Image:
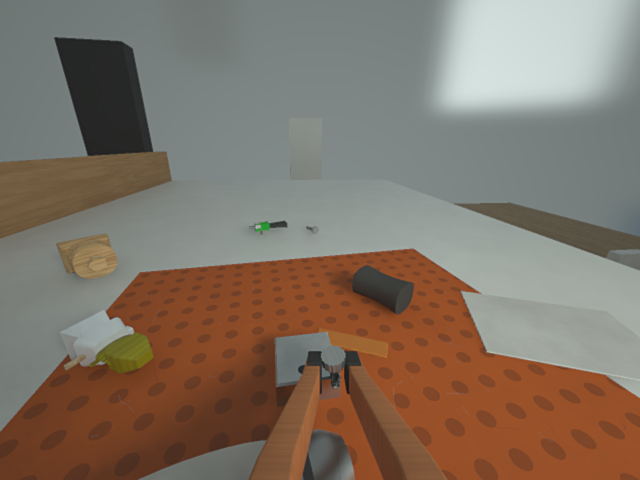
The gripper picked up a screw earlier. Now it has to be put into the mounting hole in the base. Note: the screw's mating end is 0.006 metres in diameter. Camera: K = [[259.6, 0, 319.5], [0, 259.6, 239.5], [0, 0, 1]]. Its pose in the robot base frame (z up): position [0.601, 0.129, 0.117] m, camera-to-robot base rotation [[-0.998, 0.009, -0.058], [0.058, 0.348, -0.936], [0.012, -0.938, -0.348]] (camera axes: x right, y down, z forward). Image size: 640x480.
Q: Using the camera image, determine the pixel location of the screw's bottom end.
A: (335, 384)

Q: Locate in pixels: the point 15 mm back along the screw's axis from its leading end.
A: (334, 367)

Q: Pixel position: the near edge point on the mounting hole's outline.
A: (302, 373)

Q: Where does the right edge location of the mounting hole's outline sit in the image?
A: (308, 369)

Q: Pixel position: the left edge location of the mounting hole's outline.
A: (297, 369)

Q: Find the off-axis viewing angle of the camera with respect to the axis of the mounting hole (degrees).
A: 43

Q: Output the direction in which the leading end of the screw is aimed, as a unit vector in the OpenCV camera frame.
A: [0.08, 0.90, 0.43]

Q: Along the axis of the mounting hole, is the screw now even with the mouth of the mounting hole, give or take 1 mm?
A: yes

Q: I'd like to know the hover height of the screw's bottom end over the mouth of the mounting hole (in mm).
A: 0

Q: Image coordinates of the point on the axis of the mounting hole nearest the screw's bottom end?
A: (303, 368)

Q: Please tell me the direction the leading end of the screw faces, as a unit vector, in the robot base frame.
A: [-0.09, -0.08, -0.99]

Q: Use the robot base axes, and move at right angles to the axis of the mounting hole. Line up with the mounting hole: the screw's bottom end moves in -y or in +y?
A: -y

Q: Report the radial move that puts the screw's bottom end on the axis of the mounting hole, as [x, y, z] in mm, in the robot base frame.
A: [20.0, -12.8, 0.0]

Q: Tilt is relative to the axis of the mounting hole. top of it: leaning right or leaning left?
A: left

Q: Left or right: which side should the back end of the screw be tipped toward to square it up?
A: Right

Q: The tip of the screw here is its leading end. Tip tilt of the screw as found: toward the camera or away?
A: As found, the tip is tilted 5° away from the camera.

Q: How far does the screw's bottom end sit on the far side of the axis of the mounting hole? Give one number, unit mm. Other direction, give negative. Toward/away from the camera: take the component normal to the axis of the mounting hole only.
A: -11

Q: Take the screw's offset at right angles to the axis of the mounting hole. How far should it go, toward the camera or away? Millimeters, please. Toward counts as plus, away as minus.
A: -11 mm

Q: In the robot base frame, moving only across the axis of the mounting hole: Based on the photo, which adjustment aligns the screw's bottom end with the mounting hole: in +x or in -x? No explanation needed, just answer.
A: +x
